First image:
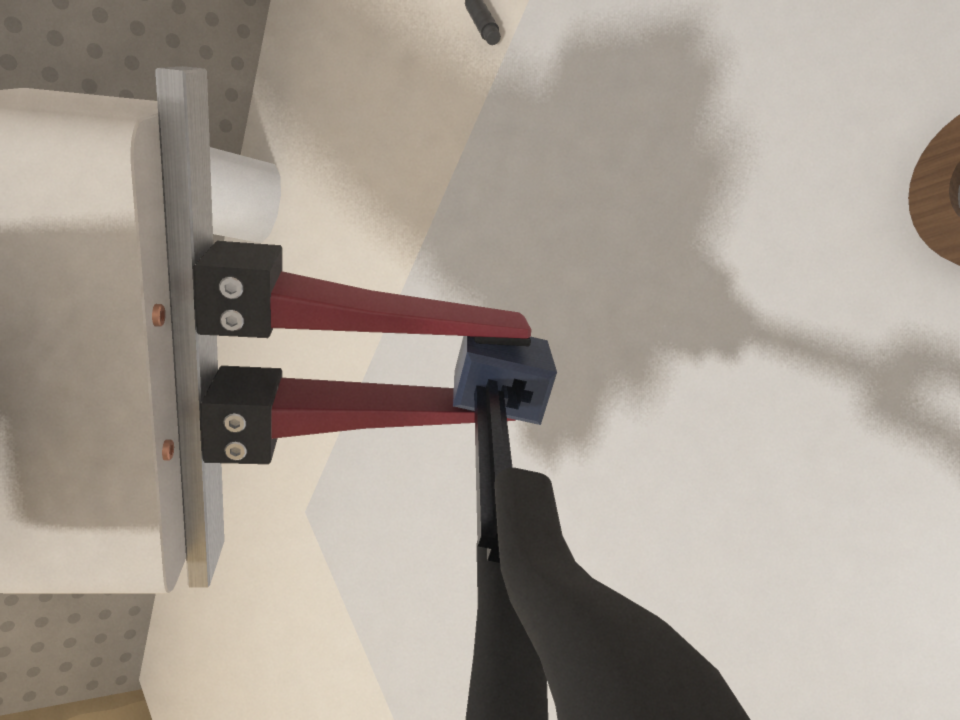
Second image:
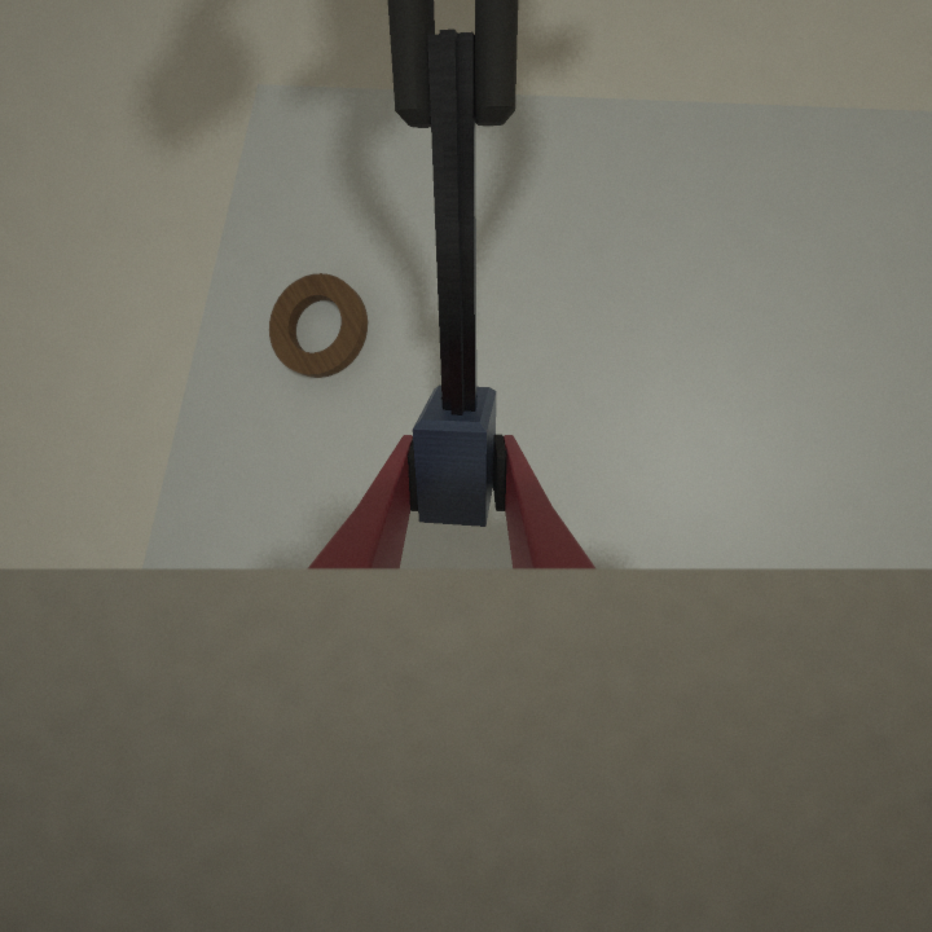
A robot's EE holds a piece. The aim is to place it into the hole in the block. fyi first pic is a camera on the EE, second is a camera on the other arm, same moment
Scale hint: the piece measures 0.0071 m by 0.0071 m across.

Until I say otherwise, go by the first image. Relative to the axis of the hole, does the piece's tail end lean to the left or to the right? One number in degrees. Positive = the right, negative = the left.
0

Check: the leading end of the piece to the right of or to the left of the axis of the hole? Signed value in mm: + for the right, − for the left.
-7

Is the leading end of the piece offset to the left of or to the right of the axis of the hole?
left

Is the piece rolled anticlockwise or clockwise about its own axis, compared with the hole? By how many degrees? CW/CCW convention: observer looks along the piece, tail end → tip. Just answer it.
clockwise, 1°

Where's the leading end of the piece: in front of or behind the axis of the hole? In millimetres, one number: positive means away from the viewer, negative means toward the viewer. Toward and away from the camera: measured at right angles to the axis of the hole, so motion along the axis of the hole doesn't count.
-1

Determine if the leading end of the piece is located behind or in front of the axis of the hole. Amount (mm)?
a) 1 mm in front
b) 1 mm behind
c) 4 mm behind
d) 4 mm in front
a

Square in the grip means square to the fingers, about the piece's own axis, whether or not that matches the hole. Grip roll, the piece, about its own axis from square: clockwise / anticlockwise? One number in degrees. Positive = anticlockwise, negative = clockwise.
-1
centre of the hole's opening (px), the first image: [516, 394]
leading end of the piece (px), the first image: [488, 392]
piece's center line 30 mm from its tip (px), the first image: [493, 450]
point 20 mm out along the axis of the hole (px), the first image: [522, 430]
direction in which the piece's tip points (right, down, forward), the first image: [-0.02, -0.37, 0.93]
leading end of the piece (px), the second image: [459, 408]
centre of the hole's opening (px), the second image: [459, 397]
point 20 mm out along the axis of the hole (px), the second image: [457, 307]
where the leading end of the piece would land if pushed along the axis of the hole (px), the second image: [459, 409]
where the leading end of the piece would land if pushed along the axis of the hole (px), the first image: [488, 392]
